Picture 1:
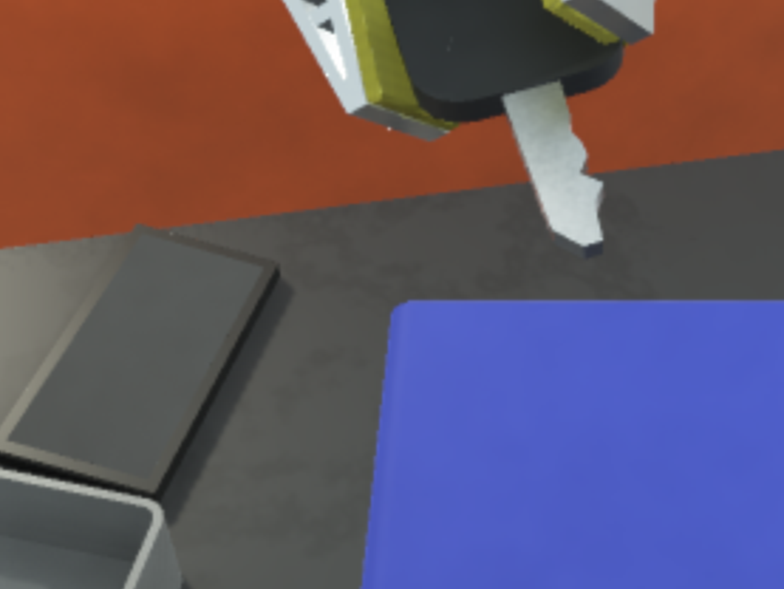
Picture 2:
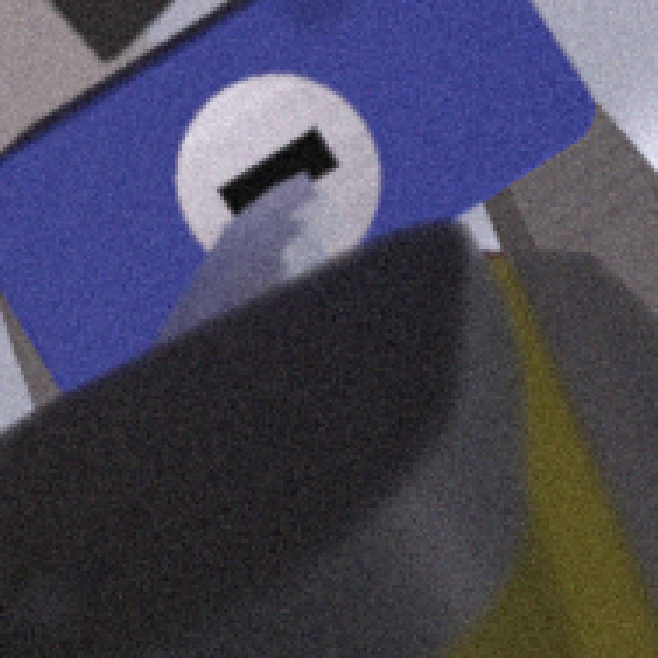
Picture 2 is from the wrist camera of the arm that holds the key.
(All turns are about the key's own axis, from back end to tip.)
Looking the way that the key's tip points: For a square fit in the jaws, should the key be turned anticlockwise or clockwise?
Clockwise
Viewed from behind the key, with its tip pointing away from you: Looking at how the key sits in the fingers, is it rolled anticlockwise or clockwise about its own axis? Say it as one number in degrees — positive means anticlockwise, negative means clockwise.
31
